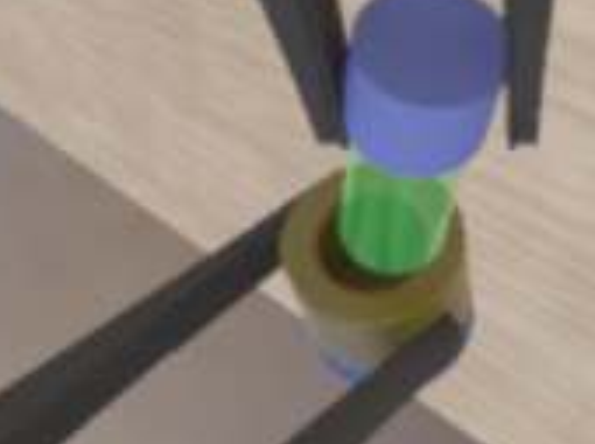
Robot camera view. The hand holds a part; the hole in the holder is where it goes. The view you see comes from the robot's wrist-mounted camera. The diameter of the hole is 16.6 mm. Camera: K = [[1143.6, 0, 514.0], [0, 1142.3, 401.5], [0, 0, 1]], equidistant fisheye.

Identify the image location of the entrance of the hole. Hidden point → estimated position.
(371, 238)
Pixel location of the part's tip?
(391, 230)
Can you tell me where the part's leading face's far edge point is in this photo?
(382, 190)
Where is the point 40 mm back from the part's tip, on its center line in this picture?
(429, 54)
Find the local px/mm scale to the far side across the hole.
5.9
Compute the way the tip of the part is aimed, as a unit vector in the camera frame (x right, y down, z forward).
[-0.19, 0.33, 0.93]
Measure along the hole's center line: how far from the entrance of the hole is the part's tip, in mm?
12.6 mm
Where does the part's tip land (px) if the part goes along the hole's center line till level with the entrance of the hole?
(401, 271)
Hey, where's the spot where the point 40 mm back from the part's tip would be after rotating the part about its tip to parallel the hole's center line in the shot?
(350, 50)
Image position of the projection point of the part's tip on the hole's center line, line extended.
(360, 196)
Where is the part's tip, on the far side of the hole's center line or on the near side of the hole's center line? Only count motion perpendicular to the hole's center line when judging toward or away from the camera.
near side
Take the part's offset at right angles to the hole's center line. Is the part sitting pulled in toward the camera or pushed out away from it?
Pulled in toward the camera, 6.4 mm.
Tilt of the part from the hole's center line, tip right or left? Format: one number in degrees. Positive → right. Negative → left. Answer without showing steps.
-11
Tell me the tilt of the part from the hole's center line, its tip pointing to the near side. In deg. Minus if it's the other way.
-3
